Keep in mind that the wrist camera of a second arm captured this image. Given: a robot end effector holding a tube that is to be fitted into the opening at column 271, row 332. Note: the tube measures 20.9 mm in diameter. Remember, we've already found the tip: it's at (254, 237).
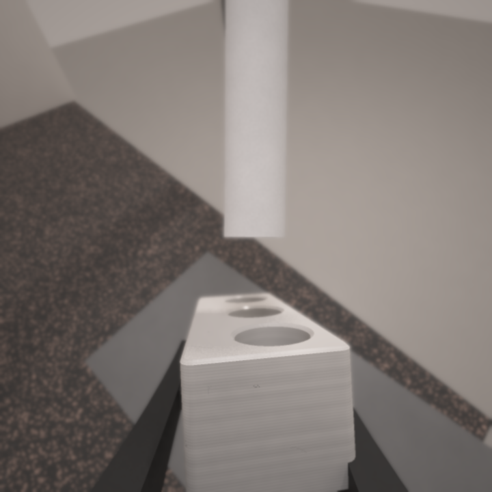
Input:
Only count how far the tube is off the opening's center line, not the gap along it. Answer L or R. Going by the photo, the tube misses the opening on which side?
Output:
L

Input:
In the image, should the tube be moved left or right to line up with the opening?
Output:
Right

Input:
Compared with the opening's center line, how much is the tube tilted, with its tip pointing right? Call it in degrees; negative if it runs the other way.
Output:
-3

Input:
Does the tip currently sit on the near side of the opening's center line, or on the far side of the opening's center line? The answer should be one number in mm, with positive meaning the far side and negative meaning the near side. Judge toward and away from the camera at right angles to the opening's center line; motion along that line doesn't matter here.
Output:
16.1

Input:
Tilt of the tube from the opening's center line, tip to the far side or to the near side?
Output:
Far side

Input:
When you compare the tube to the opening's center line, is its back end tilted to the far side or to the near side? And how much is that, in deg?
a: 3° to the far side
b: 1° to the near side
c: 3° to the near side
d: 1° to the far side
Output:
c

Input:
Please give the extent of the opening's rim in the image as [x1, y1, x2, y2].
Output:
[234, 323, 310, 344]

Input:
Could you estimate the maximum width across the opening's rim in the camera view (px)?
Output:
76

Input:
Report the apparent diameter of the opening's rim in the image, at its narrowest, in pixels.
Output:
21

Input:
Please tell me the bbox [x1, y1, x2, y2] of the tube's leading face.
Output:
[224, 236, 285, 237]

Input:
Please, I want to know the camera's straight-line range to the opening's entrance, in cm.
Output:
8.3 cm

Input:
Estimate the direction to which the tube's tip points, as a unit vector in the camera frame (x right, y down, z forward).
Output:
[-0.01, 1.00, 0.04]

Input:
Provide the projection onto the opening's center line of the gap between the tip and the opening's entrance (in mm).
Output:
28.1

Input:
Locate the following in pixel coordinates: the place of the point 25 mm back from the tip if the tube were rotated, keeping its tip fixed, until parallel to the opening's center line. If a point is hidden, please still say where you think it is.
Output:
(251, 164)

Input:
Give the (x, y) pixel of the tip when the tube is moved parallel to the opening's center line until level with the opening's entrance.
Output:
(258, 319)

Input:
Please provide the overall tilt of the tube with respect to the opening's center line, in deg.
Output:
4
